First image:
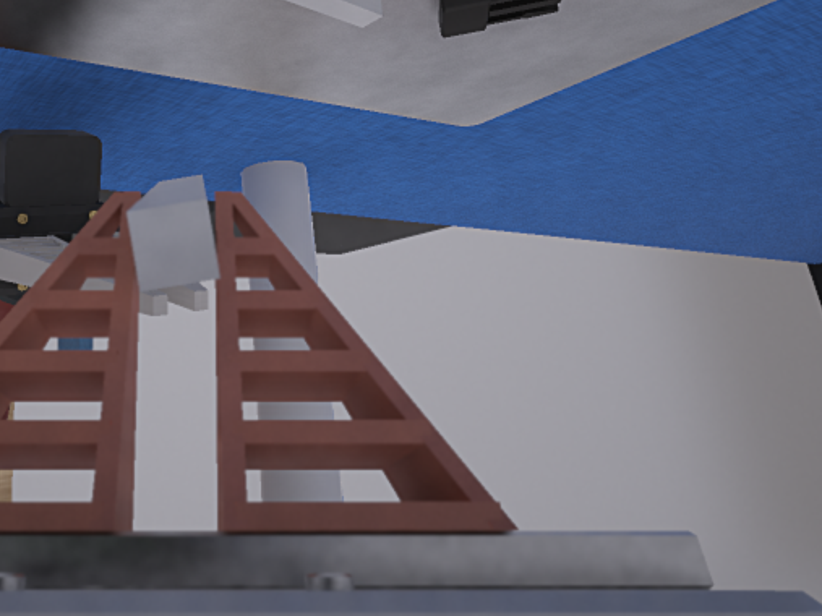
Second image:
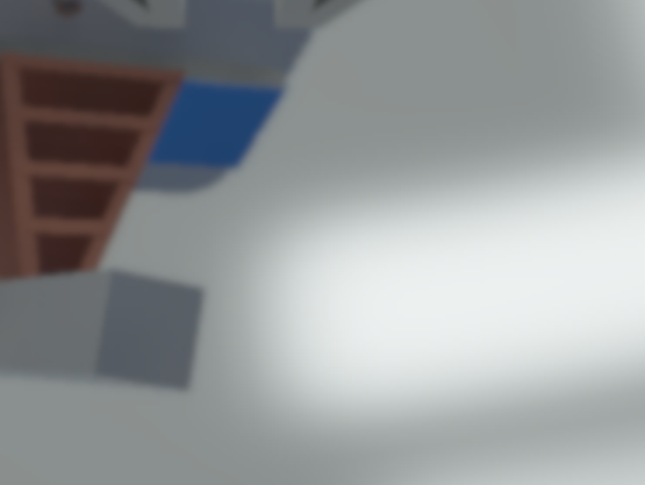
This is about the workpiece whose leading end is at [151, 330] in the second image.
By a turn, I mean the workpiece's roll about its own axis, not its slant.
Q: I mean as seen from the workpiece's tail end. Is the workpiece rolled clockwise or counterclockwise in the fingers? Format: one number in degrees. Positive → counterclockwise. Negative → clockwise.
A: 9
